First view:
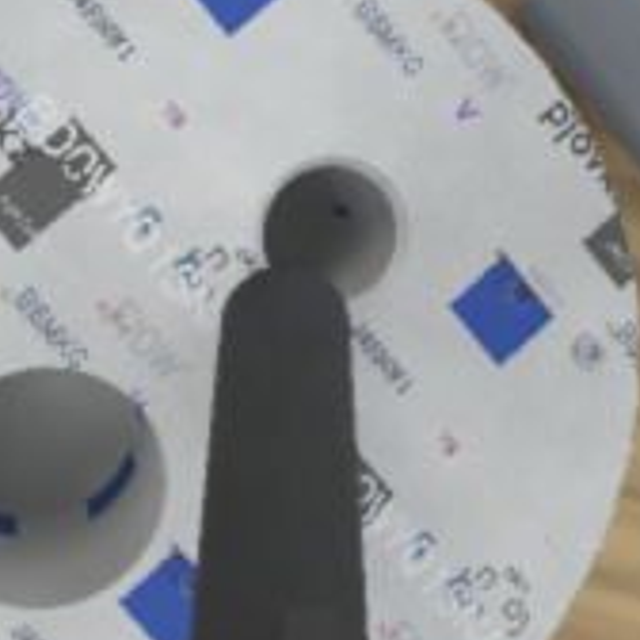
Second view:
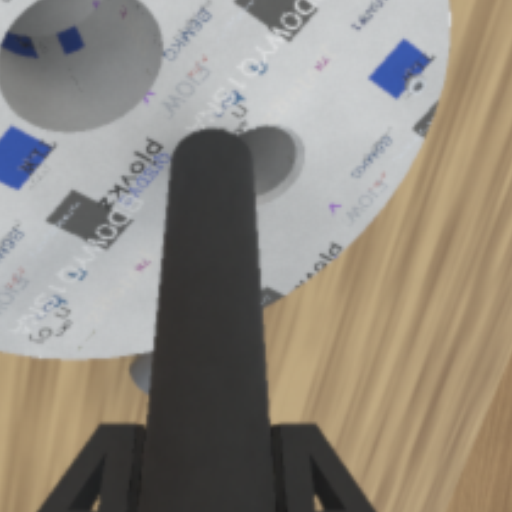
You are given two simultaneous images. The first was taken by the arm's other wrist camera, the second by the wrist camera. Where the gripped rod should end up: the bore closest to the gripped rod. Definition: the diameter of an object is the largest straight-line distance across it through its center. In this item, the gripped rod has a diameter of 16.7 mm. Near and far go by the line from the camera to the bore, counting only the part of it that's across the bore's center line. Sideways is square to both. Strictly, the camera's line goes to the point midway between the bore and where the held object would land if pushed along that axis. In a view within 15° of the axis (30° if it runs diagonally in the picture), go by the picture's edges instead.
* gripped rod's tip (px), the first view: (285, 324)
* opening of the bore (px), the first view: (332, 236)
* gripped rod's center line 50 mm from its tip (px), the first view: (280, 573)
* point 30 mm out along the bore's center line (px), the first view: (391, 271)
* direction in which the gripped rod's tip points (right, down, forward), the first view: [0.00, -0.36, 0.93]
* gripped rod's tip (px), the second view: (211, 165)
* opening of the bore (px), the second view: (259, 166)
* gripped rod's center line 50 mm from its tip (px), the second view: (209, 323)
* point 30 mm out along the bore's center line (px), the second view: (319, 260)
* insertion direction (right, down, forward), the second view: [-0.34, -0.46, 0.82]
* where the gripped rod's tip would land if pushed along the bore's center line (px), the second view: (206, 156)
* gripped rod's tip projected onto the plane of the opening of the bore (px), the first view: (280, 320)
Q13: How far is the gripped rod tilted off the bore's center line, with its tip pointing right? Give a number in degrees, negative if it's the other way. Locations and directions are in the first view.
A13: 11
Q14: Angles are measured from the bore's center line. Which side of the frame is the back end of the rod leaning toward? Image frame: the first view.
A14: Left
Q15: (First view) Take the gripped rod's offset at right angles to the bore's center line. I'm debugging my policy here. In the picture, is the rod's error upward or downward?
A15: Downward
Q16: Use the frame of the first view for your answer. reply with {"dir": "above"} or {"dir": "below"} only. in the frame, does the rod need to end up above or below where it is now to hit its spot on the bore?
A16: {"dir": "above"}
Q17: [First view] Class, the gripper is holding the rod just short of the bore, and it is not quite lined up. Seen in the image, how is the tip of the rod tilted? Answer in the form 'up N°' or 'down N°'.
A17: up 18°
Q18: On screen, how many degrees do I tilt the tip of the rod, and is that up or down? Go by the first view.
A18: 18°, down
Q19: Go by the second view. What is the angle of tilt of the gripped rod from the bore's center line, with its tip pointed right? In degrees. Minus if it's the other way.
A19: 14
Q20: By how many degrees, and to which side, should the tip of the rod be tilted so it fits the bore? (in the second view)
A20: 14° to the left
